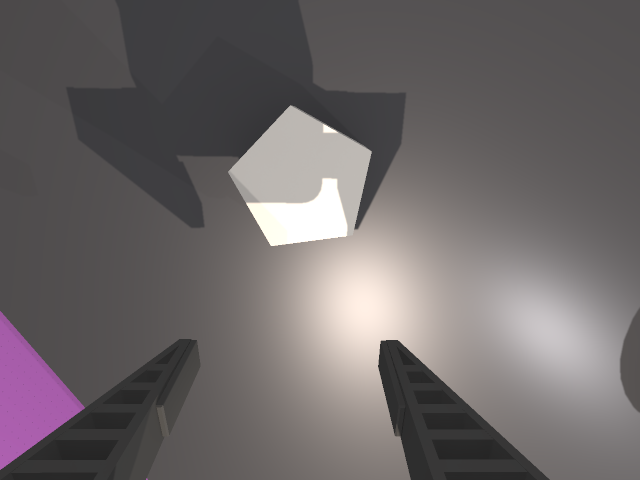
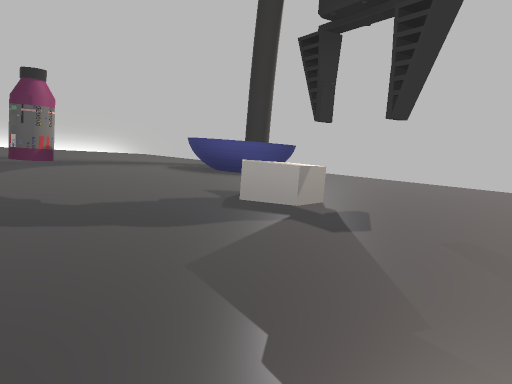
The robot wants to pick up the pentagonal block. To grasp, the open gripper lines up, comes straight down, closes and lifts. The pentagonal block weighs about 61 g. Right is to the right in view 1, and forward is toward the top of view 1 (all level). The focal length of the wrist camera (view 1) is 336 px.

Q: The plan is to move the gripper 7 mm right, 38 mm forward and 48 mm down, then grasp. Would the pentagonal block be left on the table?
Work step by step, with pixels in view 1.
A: Open fingertips: (234, 227) and (381, 228)
Their height above the table: 14 mm
Way in: clear.
The fingers overlap it by 12 mm from their tips.
Width at the pads: 44 mm
Once gripped, the pads press on it about 20° from head-on.
Weight: about 61 g
Center of mass: (303, 179), 24 mm horizontally from the middle of where it's gripped
The pads can hold that.
Answer: No.

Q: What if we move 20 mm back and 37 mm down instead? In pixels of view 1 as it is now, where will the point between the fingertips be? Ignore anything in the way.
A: (295, 335)

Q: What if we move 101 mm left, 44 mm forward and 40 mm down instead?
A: (78, 221)

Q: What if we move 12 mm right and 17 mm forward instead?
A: (318, 318)

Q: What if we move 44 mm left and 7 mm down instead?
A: (189, 342)

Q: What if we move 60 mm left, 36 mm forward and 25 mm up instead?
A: (81, 313)

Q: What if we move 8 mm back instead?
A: (290, 368)

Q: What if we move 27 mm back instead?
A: (291, 402)
